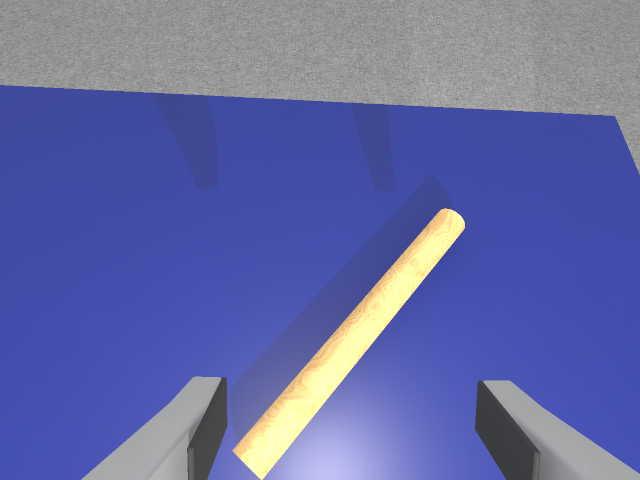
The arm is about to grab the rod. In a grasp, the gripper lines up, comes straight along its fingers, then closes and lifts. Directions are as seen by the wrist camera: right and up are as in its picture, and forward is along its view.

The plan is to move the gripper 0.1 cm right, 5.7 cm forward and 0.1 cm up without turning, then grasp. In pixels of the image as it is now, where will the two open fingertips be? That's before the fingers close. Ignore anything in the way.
(255, 352) and (433, 355)

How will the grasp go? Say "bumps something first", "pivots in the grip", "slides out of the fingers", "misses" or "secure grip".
slides out of the fingers
